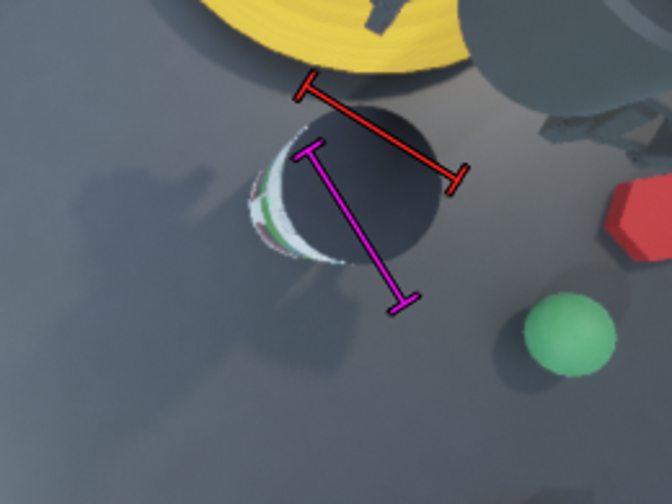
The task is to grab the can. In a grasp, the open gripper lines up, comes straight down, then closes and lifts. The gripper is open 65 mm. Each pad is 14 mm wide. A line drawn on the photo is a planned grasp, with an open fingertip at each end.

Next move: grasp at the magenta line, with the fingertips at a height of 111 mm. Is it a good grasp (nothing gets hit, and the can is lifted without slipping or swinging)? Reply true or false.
false
